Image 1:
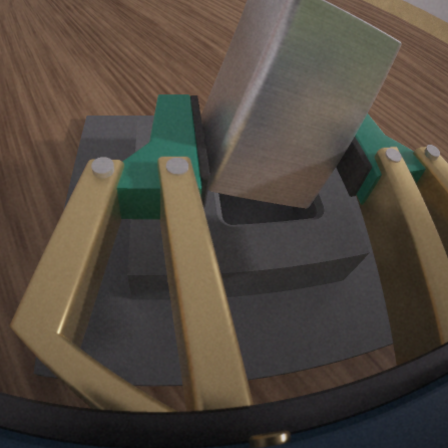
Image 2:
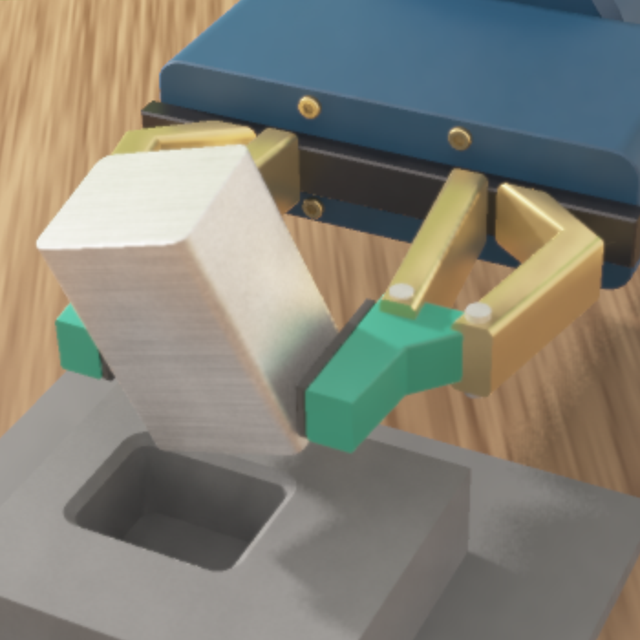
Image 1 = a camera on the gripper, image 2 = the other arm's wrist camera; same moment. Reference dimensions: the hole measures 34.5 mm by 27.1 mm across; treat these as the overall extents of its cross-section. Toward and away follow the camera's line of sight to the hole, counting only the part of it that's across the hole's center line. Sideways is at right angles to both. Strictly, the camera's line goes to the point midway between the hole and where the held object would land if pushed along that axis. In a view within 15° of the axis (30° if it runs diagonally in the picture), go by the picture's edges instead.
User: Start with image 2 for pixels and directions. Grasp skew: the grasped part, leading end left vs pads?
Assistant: No

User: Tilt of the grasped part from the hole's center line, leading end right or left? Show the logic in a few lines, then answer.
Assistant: Leading end at [255, 403]
30 mm back along its center line: [188, 283]
If it were straight, that would be at [247, 269]
The difference has a component of 60.0 px left
At about 5.62 px/mm, that's 60.0 / 5.62 = 10.7 mm
Its top leans asin(10.7 / 30) = 21° that way, so its leading end points right
So: Right

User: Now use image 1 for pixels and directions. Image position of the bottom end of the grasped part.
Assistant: [249, 171]

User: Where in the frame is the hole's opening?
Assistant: [266, 187]

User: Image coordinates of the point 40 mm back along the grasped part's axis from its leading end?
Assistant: [314, 42]

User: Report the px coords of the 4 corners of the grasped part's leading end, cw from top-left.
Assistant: [190, 133], [282, 156], [311, 209], [202, 190]

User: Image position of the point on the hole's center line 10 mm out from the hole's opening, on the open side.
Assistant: [273, 168]

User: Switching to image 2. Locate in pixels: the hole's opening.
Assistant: [180, 498]

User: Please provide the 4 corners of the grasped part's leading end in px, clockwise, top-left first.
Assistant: [213, 355], [358, 355], [301, 456], [152, 450]

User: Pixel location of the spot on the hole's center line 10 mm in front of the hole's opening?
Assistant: [176, 457]

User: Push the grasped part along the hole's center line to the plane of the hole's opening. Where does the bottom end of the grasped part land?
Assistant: [259, 485]

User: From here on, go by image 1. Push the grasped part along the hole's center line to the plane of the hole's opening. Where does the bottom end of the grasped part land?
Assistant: [237, 211]

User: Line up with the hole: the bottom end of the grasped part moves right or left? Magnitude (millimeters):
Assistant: Right, 6.8 mm

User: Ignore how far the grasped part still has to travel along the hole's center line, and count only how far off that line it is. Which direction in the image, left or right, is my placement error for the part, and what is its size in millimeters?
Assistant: Left, 6.8 mm
